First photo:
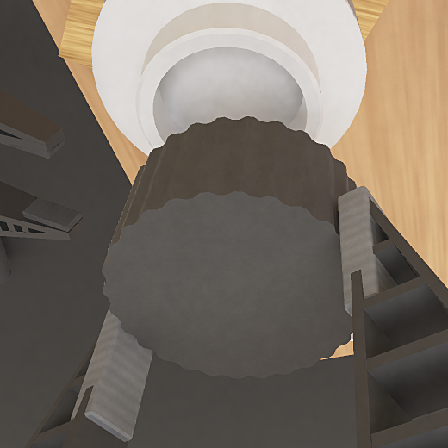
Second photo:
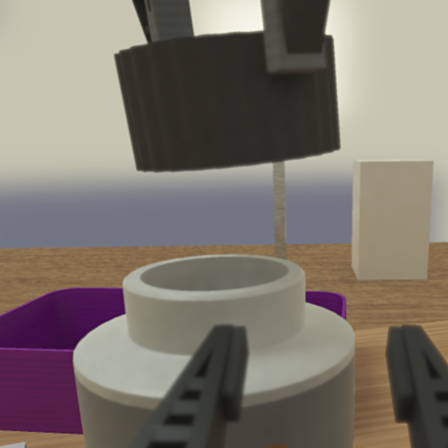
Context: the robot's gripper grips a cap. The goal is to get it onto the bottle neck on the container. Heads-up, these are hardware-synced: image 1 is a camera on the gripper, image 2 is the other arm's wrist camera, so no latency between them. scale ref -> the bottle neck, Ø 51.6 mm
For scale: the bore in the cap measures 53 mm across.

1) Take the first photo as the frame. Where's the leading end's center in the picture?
(247, 217)
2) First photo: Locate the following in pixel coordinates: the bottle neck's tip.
(231, 117)
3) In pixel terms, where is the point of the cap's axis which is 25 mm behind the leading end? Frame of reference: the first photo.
(238, 289)
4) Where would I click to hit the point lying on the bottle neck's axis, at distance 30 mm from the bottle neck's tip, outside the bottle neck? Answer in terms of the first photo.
(228, 188)
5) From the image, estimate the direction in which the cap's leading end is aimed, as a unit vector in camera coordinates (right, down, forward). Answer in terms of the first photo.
[0.00, -0.65, 0.76]
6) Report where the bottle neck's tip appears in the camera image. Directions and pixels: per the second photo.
(216, 271)
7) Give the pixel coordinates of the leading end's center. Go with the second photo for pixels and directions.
(240, 157)
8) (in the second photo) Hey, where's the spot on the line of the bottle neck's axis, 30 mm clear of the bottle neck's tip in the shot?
(209, 164)
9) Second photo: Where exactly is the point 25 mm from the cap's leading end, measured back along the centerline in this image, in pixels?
(227, 60)
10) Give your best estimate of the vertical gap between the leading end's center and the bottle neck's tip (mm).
32 mm
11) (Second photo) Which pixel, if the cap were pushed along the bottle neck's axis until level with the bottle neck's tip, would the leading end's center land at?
(244, 267)
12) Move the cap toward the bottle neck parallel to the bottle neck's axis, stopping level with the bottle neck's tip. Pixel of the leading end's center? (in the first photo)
(248, 141)
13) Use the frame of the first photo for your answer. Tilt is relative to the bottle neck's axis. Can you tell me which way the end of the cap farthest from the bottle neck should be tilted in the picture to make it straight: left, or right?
Right
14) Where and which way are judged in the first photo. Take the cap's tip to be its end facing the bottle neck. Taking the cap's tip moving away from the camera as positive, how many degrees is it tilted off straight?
4°
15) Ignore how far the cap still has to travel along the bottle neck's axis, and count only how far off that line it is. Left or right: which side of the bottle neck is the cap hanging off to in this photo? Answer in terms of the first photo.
right
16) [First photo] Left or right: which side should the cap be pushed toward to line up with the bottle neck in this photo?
left
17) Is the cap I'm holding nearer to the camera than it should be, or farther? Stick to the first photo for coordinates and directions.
It's farther than it should be.
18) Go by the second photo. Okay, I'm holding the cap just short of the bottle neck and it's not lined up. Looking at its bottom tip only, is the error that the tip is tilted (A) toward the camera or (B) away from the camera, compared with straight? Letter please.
B
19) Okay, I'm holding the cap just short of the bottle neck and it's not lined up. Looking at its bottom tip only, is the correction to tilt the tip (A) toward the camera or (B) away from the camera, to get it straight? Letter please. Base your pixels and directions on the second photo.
A
